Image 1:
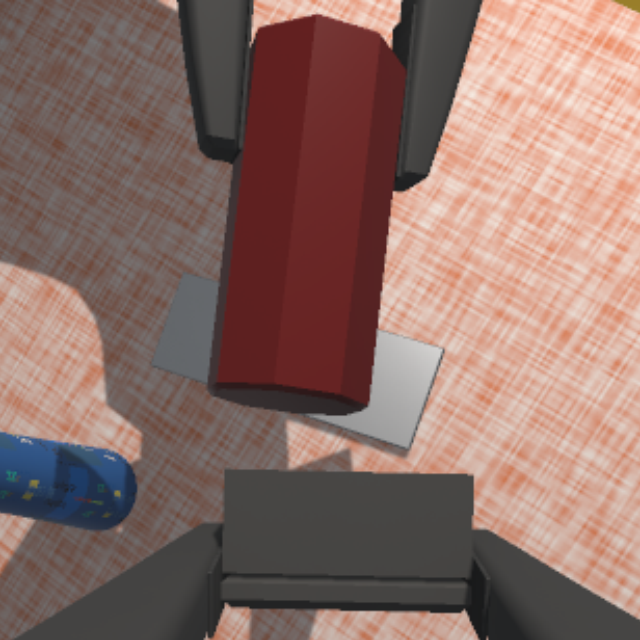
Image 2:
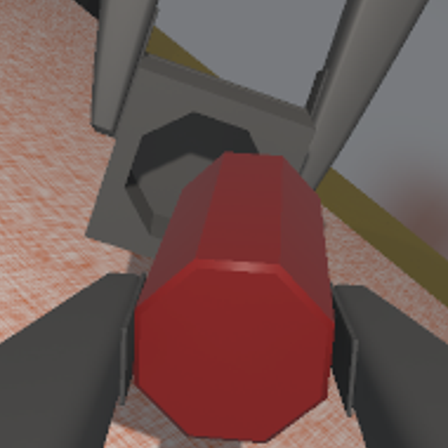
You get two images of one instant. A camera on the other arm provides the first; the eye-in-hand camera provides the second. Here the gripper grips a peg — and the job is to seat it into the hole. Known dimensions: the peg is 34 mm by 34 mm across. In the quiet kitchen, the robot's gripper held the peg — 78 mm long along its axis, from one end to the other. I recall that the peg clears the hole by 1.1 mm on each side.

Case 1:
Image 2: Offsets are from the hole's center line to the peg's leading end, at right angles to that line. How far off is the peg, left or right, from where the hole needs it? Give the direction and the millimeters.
12.7 mm right
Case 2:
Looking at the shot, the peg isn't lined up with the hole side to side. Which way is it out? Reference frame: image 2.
Right
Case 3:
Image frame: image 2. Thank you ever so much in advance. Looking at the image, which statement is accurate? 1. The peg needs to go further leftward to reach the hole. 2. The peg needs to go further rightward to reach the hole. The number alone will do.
1
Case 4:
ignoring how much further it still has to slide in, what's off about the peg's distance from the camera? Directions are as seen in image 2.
it's too far
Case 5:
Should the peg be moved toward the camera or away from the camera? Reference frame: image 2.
toward the camera
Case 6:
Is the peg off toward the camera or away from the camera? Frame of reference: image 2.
away from the camera
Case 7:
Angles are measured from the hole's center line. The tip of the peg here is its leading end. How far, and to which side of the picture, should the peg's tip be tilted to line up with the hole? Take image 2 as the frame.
5° to the left
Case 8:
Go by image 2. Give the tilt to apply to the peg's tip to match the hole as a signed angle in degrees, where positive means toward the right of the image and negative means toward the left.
-5°
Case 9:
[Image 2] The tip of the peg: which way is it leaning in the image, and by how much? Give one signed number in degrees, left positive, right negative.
-5°
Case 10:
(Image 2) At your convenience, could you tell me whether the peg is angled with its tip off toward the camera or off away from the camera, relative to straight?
Away
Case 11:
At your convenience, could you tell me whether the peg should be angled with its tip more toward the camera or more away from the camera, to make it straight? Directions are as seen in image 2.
Toward
